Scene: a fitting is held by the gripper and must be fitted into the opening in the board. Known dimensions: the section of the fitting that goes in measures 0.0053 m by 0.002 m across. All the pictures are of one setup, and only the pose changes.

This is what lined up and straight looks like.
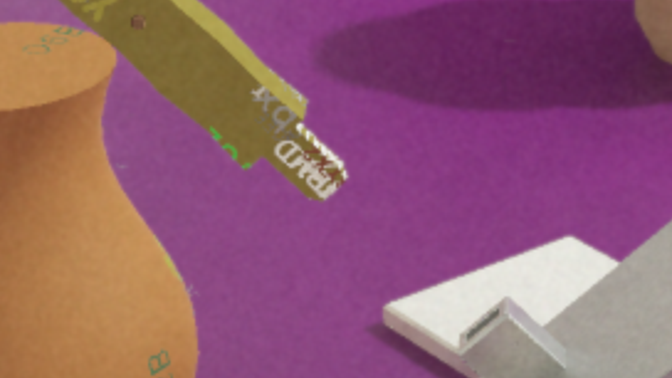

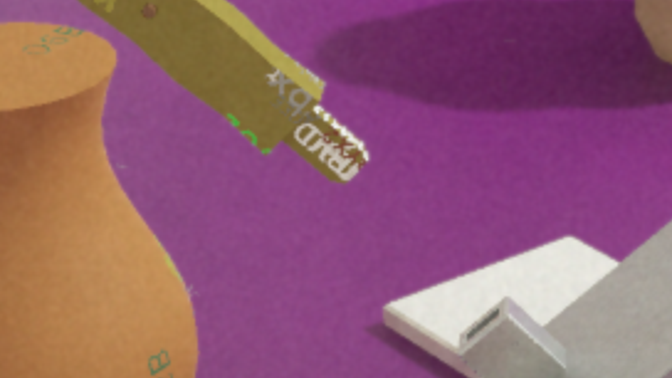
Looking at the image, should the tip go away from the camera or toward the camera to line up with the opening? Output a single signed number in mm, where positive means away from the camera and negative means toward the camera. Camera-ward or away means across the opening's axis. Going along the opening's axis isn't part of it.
+0.8

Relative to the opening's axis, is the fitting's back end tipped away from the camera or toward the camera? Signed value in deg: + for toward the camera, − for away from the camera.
-3

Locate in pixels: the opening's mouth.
[481, 324]

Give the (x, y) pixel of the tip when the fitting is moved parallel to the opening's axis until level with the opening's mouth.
[502, 305]

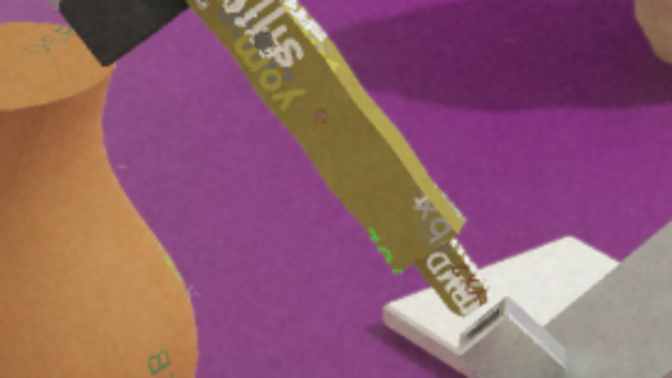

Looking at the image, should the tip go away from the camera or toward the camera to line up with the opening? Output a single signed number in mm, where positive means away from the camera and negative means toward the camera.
-2.8

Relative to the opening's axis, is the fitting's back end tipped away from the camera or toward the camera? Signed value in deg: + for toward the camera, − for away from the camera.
-9

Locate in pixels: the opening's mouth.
[481, 324]

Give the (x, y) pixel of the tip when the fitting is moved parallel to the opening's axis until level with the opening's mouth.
[481, 312]

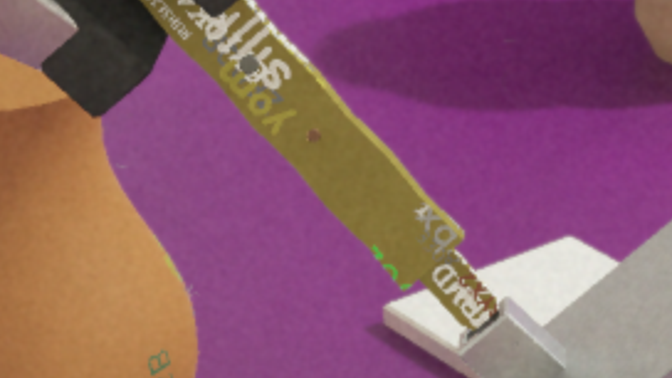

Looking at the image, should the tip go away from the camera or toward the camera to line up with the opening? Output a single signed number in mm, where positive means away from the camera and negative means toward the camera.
+1.1

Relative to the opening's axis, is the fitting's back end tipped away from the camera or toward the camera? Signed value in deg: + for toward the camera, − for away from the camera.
-12

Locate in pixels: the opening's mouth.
[481, 324]

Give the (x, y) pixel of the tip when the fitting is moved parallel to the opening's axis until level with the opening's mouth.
[488, 321]

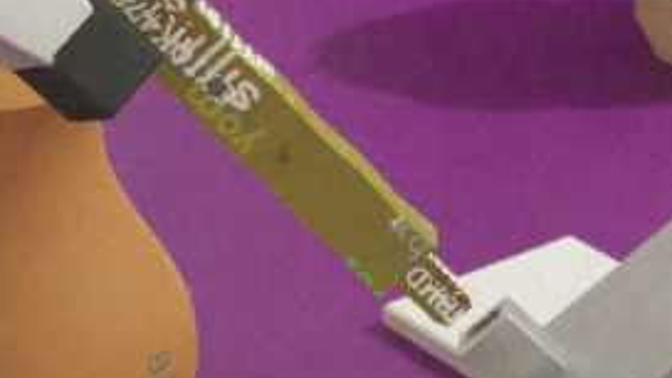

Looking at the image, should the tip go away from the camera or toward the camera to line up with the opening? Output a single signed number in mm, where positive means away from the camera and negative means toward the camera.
-1.8

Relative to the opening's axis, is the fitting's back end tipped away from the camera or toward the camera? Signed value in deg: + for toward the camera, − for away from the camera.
+1

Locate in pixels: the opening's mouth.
[481, 324]

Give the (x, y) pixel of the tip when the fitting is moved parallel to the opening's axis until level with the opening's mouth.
[472, 326]
